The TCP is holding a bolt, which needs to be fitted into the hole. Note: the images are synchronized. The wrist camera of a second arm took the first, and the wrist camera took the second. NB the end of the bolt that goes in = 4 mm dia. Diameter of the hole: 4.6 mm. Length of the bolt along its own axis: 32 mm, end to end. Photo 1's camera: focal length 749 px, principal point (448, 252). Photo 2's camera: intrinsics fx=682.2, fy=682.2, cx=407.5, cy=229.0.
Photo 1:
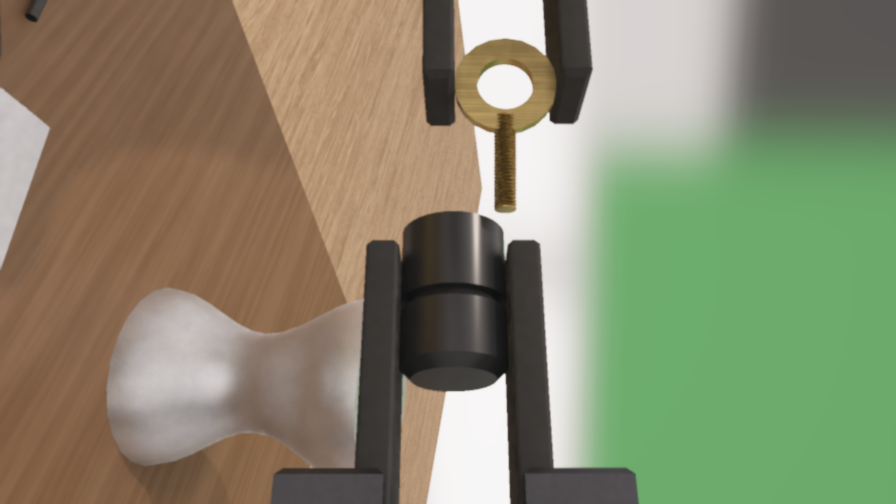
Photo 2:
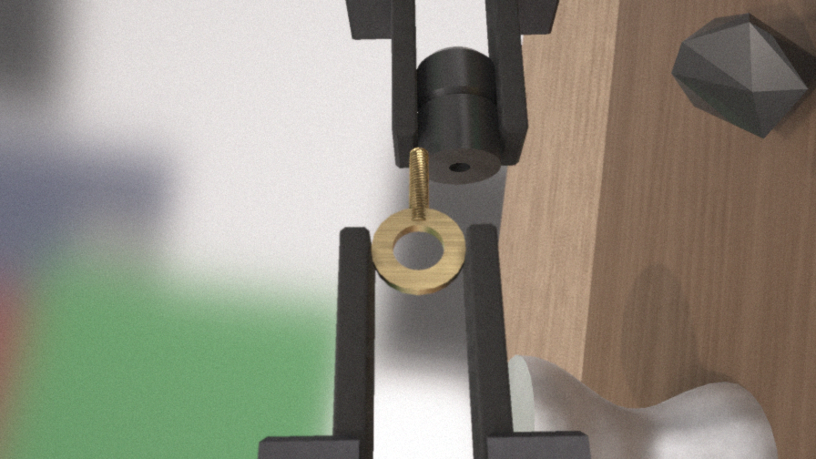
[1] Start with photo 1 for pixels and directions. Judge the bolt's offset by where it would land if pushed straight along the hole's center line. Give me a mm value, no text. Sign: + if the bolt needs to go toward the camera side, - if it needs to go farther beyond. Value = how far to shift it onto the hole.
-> -7.9

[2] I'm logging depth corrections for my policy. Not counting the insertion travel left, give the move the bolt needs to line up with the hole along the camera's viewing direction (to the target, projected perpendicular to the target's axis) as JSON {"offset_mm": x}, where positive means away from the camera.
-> {"offset_mm": 7.9}

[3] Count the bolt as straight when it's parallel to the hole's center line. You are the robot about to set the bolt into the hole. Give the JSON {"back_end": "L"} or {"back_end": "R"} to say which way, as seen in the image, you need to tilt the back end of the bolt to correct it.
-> {"back_end": "L"}

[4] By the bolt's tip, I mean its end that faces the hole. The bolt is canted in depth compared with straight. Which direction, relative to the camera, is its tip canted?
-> Away from the camera

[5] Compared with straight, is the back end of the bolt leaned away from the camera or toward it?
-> Toward the camera

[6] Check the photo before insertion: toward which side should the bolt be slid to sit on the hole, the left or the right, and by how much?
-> The left, 9.0 mm

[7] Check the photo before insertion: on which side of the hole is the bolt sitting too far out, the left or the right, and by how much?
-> The right, 9.0 mm

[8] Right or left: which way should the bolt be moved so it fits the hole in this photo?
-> left
